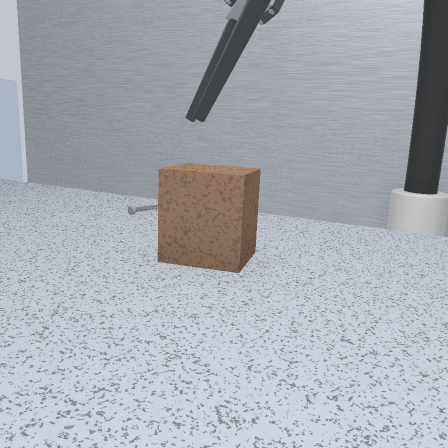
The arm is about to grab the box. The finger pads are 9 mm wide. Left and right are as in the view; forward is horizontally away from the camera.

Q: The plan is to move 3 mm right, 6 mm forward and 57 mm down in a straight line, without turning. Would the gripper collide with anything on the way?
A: Yes.
